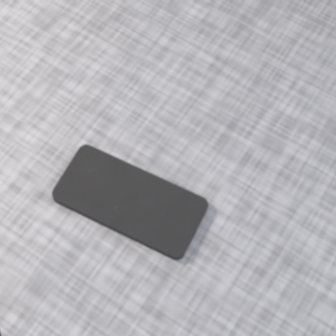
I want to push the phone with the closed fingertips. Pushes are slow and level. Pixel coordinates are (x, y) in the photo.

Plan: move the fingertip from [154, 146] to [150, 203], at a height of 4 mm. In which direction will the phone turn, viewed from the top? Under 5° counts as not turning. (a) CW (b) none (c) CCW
a
